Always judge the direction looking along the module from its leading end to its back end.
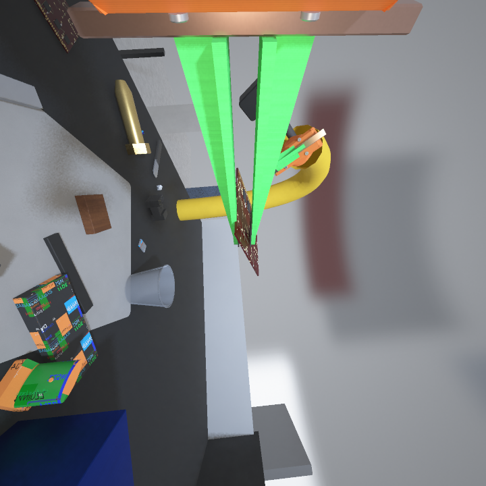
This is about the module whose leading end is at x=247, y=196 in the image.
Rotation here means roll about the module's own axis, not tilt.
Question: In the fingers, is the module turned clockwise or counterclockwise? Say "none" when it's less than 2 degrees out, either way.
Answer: clockwise
